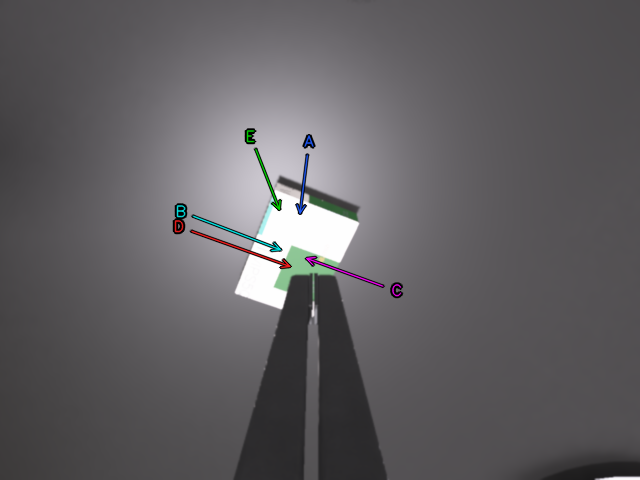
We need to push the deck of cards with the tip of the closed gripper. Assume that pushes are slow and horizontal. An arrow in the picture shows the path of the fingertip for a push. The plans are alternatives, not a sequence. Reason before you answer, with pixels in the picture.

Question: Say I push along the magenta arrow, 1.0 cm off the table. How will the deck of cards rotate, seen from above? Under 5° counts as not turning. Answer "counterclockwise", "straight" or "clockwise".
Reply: Center of mass: [295, 253]
Path: [382, 286] to [306, 258]
Looking along the push, its line passes 0.1 cm right of the center of mass.
That leaves almost no lever to turn it.
Answer: straight

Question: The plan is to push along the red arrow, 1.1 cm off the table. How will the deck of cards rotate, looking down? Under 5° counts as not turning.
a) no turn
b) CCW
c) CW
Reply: Center of mass: [295, 253]
Path: [191, 231] to [289, 266]
Looking along the push, its line passes 1.0 cm right of the center of mass.
Pushing on the right turns it counterclockwise.
Answer: b
